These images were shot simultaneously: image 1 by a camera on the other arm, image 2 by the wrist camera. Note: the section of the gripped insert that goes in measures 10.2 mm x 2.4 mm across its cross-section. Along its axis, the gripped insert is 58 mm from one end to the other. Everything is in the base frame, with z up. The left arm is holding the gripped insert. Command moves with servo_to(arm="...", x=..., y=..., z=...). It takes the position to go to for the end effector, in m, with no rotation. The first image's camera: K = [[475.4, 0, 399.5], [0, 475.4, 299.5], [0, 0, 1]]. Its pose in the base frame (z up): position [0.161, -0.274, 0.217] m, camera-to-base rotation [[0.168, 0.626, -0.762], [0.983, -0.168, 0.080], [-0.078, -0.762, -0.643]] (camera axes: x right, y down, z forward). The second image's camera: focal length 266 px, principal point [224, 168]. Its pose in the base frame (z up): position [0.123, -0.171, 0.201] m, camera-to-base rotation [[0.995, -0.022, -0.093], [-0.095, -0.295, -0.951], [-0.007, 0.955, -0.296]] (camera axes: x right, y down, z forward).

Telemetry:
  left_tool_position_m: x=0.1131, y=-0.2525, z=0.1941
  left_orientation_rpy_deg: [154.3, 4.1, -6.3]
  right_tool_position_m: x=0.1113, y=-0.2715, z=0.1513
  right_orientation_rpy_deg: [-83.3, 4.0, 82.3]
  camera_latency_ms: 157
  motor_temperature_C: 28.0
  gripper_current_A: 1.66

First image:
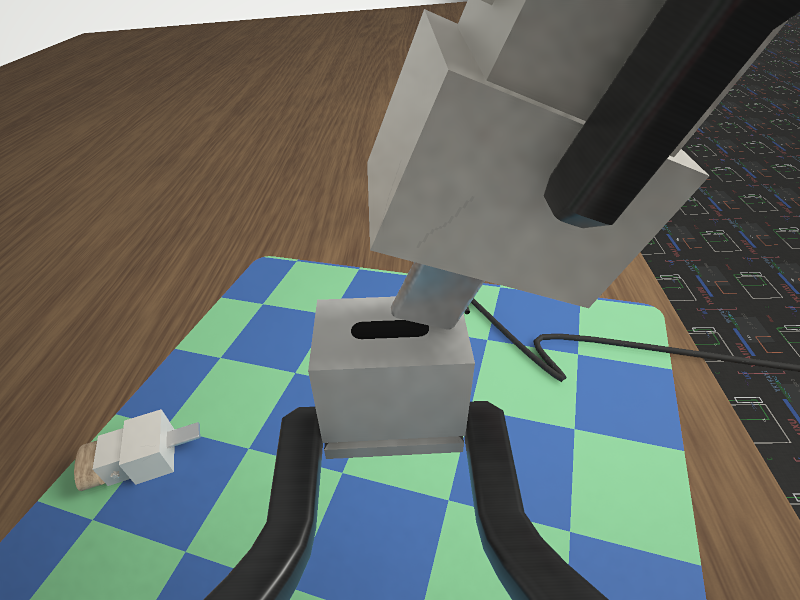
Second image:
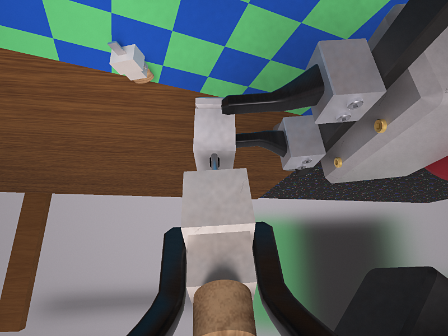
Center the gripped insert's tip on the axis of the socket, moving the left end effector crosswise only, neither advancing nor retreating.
servo_to(arm="left", x=0.1125, y=-0.2572, z=0.1944)
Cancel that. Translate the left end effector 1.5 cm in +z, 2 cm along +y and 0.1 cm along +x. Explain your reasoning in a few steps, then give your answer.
Now at x=0.1131, y=-0.2525, z=0.1941
Move by x=0.0010, y=0.0200, z=0.0150
x: 0.1131 + 0.0010 = 0.1141
y: -0.2525 + 0.0200 = -0.2325
z: 0.1941 + 0.0150 = 0.2091
Answer: servo_to(arm="left", x=0.1141, y=-0.2325, z=0.2091)
